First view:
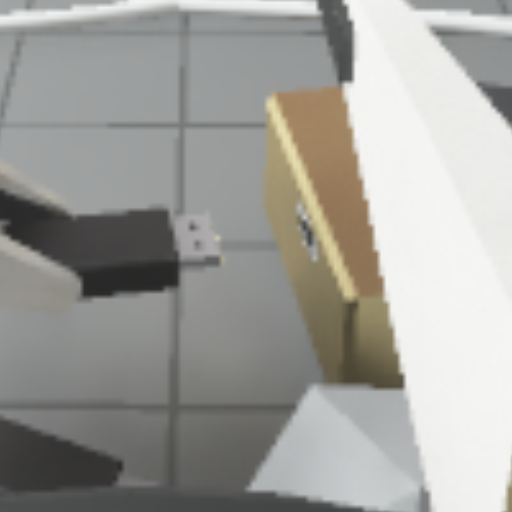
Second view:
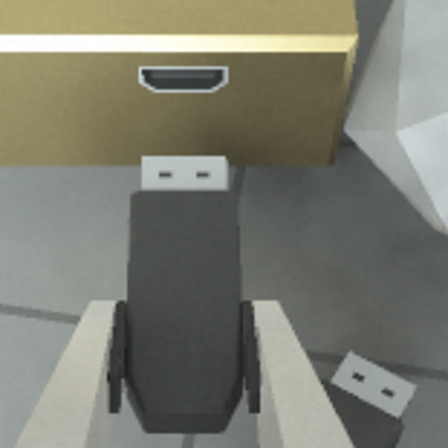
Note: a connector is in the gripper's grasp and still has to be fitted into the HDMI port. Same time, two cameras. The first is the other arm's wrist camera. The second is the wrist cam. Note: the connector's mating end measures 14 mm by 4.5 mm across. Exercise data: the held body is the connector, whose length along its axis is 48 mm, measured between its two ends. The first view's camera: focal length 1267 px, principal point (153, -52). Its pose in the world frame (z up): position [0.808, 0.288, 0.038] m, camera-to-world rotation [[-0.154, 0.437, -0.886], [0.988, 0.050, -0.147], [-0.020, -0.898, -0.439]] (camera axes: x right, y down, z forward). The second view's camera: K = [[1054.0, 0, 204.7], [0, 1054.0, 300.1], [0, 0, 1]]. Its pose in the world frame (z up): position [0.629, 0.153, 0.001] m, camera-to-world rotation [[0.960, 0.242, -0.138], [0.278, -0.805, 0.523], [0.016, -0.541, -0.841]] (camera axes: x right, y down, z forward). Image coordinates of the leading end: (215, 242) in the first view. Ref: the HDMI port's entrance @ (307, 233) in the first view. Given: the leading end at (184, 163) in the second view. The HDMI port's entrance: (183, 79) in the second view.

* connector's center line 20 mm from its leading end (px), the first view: (121, 252)
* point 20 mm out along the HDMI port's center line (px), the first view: (215, 243)
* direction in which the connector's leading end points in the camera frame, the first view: [0.99, -0.08, 0.12]
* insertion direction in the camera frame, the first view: [0.99, -0.08, 0.12]
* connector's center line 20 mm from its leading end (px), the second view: (184, 261)
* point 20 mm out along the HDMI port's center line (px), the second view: (183, 165)
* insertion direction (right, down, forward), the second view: [-0.01, -0.84, 0.54]
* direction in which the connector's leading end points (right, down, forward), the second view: [-0.01, -0.84, 0.54]
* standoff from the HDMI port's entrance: 19.9 mm
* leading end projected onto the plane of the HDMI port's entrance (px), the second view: (183, 78)
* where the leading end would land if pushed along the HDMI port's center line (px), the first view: (307, 232)
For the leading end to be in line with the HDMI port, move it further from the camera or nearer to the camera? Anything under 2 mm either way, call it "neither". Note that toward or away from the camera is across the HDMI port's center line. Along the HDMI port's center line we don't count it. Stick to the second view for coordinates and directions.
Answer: neither
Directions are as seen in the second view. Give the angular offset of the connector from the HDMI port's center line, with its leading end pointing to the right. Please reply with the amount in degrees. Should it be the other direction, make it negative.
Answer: 0.1
